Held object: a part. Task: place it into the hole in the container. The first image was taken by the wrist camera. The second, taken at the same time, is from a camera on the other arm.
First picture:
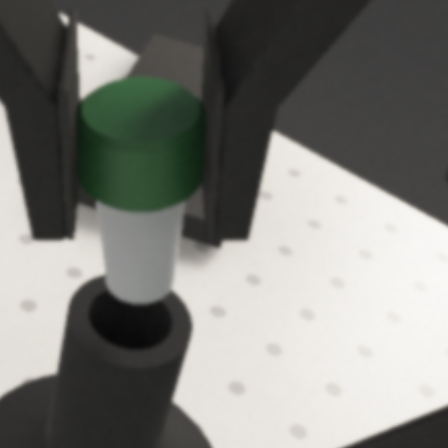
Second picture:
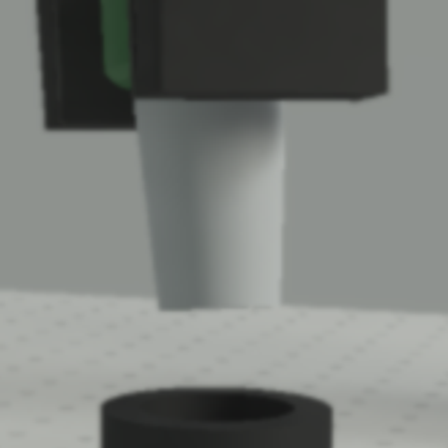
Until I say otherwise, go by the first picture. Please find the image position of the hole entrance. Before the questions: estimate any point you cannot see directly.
[130, 317]

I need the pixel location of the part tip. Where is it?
[140, 278]

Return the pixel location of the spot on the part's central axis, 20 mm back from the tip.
[140, 174]

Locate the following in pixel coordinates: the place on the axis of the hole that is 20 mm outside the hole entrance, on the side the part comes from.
[152, 222]

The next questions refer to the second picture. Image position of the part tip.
[219, 308]

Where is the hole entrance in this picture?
[217, 406]

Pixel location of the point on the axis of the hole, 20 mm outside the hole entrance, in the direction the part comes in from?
[221, 175]

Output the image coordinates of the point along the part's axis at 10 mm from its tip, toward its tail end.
[213, 192]

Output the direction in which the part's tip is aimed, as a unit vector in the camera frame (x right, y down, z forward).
[0.05, 1.00, -0.01]

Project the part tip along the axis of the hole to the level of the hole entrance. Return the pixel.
[217, 406]

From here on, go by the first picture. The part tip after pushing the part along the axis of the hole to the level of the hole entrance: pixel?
[131, 317]

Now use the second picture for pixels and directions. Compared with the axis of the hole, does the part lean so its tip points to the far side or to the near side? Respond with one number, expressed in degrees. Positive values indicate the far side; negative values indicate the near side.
-9

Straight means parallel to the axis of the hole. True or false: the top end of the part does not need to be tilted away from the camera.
True

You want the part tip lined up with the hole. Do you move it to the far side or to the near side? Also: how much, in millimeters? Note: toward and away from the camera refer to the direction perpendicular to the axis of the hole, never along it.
Far side, 0.1 mm

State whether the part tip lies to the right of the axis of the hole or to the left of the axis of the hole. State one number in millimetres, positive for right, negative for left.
0.0

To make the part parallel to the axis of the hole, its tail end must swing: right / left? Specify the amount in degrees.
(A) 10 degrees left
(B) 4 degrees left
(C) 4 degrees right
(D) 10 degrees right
C

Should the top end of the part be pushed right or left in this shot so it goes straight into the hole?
Right.
